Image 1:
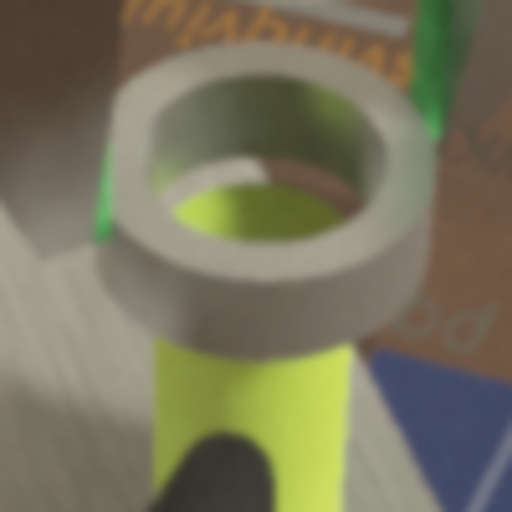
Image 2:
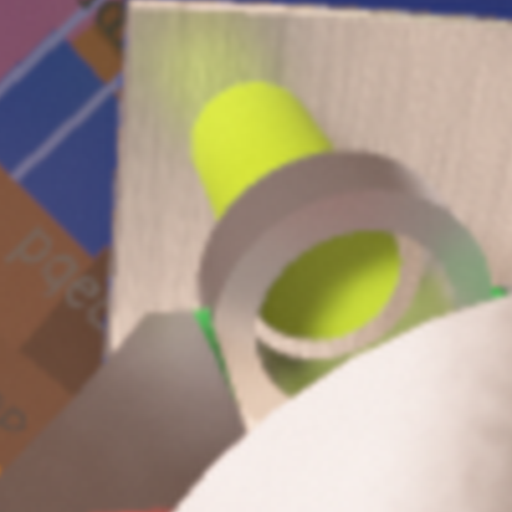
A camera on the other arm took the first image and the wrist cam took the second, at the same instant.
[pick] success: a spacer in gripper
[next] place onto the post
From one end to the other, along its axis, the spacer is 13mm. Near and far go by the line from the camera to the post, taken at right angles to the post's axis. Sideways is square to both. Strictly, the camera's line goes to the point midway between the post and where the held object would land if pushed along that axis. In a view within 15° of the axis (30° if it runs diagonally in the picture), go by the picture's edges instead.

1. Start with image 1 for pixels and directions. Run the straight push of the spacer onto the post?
Yes. It's lined up and straight, so slide it straight on.
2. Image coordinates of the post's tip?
(255, 252)
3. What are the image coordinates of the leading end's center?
(261, 240)
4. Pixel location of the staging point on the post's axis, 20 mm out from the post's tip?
(260, 124)
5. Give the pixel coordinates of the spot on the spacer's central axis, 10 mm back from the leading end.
(264, 176)
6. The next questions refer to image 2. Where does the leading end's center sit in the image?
(330, 275)
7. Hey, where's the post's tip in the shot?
(324, 272)
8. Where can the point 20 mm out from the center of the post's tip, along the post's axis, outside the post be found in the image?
(365, 348)
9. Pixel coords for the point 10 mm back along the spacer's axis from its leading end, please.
(350, 312)
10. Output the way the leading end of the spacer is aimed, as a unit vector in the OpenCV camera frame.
[-0.08, -0.46, 0.89]
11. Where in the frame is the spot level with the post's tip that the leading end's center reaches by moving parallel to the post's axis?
(325, 264)
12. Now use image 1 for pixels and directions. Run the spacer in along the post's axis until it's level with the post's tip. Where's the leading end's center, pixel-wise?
(260, 259)
